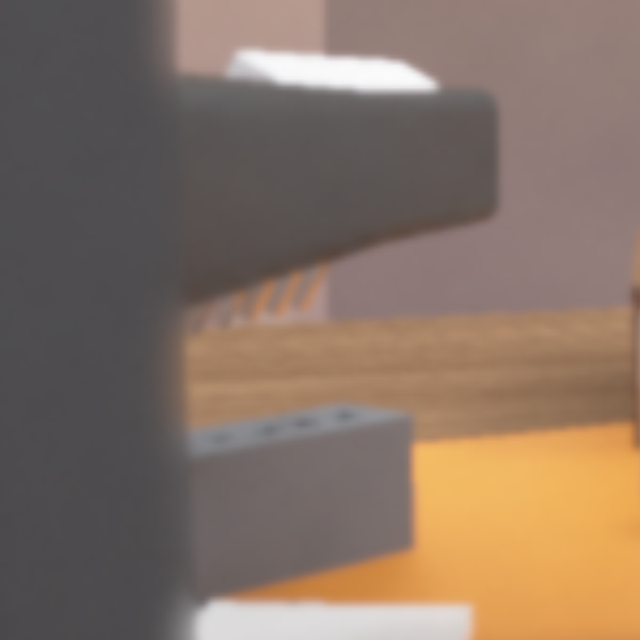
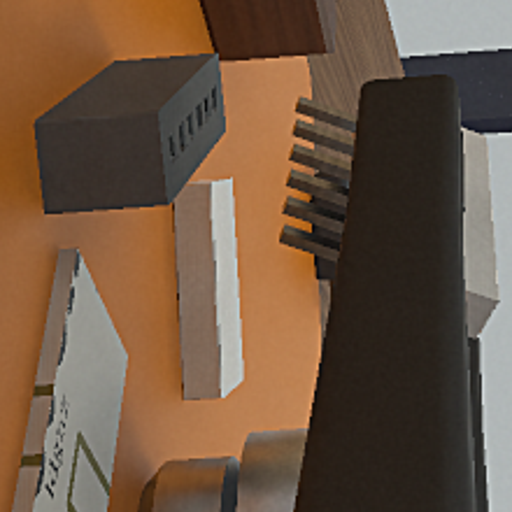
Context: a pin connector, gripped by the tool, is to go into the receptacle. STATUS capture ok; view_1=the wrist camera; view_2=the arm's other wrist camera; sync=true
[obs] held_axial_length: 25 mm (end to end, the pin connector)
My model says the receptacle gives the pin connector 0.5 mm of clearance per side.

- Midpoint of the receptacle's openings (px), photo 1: [242, 433]
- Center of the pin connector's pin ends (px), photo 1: [232, 320]
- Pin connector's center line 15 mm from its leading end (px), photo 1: [302, 176]
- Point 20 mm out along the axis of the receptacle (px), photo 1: [235, 224]
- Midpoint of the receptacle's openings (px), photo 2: [195, 121]
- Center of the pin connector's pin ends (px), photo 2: [290, 164]
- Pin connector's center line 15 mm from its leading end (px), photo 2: [406, 204]
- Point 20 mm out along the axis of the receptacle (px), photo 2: [359, 109]
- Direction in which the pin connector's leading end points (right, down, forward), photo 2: [-0.91, -0.36, -0.20]
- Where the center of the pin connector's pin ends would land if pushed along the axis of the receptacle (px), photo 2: [192, 171]
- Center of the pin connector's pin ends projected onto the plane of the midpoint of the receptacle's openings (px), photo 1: [236, 447]
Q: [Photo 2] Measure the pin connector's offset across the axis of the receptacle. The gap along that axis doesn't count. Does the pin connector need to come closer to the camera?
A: No.
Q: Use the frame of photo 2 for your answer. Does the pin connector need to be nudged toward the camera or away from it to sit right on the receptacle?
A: Away from it
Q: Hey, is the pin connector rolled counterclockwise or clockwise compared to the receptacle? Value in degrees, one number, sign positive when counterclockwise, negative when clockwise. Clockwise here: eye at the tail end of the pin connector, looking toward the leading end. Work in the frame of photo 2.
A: 22
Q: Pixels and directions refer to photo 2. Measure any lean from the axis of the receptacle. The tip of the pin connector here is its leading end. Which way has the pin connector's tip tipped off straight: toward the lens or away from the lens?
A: Toward the lens, by 19°.
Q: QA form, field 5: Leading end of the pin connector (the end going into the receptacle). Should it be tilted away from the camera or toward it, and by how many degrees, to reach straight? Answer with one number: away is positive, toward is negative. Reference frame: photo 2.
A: 19°
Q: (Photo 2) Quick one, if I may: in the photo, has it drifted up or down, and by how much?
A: Down, 5.9 mm
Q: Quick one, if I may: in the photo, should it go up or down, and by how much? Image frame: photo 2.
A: Up, 5.9 mm
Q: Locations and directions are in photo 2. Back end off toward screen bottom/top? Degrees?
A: Toward screen bottom, 23°
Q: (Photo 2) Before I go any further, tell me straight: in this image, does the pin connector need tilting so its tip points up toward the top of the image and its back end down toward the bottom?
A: No
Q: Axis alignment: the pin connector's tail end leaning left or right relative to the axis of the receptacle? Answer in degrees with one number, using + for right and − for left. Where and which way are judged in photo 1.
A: 26
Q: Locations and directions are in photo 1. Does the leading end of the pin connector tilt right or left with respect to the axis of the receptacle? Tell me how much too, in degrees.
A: 26° left
